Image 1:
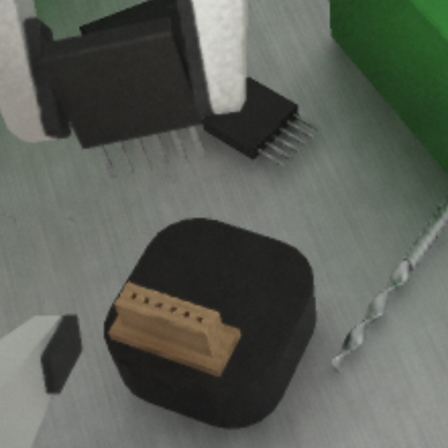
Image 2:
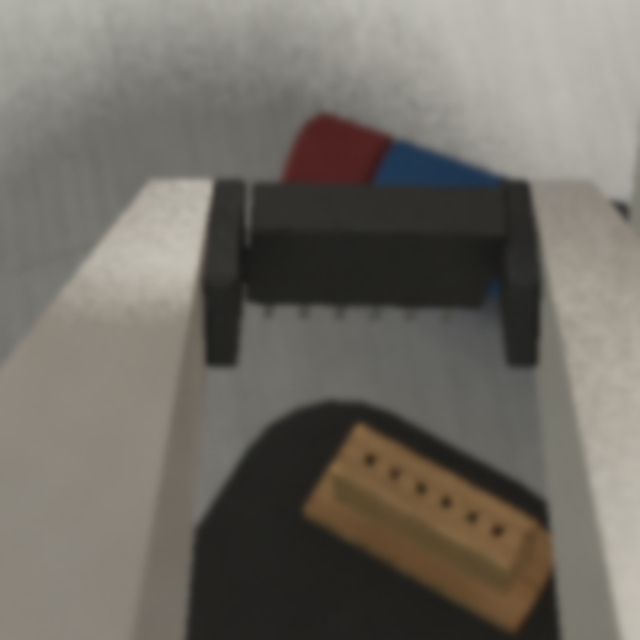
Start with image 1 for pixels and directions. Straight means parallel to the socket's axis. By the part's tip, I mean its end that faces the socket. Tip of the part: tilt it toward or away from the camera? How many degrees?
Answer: Away, 7°
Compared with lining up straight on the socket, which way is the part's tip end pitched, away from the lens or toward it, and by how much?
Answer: Toward the lens, 7°
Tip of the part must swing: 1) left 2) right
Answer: 1
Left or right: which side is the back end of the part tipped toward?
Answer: Left
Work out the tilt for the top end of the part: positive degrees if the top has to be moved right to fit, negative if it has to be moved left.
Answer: +5°
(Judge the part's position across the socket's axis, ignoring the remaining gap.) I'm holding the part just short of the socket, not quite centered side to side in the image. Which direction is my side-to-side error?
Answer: Rightward.
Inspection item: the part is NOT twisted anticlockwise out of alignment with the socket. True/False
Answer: False
